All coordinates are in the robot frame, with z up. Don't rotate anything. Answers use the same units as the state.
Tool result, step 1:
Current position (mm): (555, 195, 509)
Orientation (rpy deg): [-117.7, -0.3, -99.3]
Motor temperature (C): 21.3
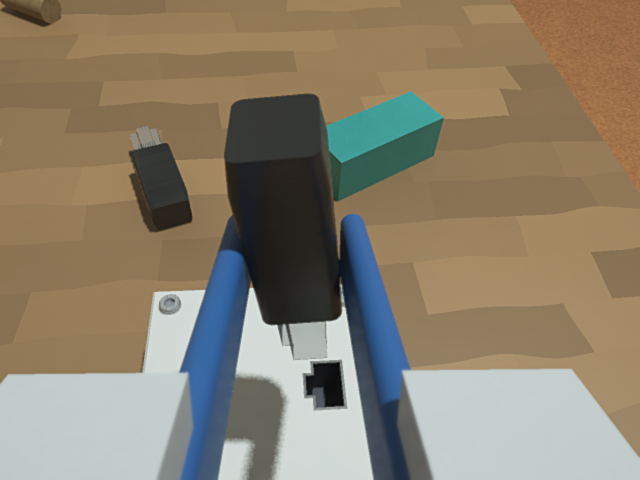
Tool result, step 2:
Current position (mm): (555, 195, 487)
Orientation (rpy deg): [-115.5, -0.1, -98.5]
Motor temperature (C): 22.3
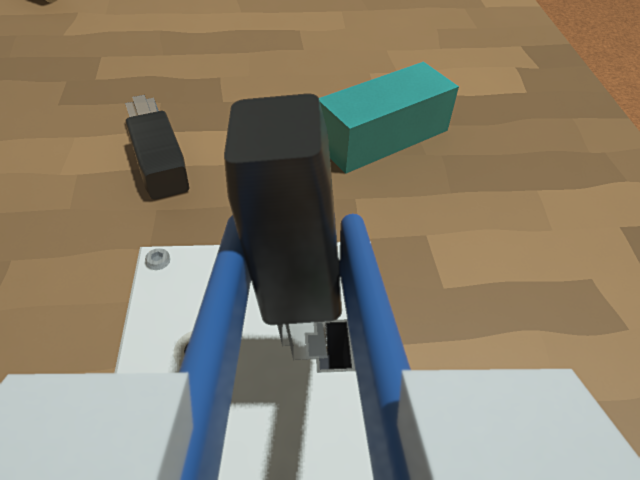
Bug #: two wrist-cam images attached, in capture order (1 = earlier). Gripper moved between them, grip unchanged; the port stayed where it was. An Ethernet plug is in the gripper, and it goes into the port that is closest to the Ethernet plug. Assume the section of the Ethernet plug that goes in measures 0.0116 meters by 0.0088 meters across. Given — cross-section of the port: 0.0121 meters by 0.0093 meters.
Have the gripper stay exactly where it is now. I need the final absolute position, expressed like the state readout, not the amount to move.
(555, 195, 487)

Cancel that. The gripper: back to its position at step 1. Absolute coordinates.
(555, 195, 509)
